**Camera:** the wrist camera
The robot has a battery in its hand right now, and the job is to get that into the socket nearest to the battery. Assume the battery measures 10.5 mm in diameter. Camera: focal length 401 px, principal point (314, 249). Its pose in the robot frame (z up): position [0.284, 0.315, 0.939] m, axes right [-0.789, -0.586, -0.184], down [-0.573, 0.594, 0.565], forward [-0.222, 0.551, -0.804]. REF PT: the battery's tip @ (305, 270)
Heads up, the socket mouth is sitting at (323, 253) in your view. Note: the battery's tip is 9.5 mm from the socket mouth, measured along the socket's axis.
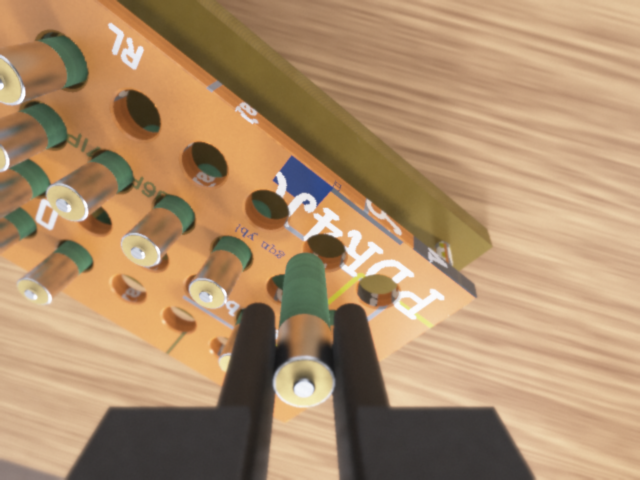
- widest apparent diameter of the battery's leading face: 38 px
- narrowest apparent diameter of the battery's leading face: 34 px
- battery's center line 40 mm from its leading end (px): (304, 368)
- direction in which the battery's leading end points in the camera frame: [-0.02, -0.38, 0.93]
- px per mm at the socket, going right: 3.5
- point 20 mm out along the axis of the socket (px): (310, 300)
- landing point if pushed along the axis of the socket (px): (311, 249)
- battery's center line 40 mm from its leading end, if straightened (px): (261, 400)

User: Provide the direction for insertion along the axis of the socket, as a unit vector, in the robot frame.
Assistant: [0.00, 0.00, -1.00]

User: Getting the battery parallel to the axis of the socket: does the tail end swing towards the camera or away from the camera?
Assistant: away

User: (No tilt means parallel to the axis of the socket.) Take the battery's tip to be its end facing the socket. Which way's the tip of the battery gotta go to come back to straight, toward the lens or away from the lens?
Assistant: Toward

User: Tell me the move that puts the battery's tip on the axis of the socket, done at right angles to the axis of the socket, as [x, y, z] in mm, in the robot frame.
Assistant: [-3.3, -1.5, 0.0]

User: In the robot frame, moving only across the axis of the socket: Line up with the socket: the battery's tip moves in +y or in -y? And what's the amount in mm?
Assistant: -y, 1.5 mm

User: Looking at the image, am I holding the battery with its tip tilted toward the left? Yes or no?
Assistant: Yes
